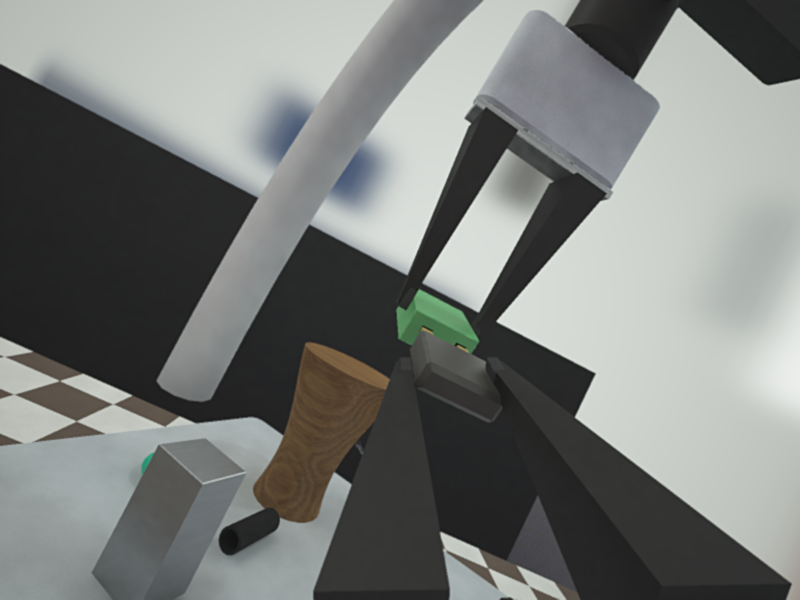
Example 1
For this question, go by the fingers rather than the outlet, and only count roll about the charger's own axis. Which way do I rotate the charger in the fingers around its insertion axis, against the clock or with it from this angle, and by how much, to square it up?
Against the clock, 27.7°
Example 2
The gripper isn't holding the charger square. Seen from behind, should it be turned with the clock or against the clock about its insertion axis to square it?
It should be turned against the clock.
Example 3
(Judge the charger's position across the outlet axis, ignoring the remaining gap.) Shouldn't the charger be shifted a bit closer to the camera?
No
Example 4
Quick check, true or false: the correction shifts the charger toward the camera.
False
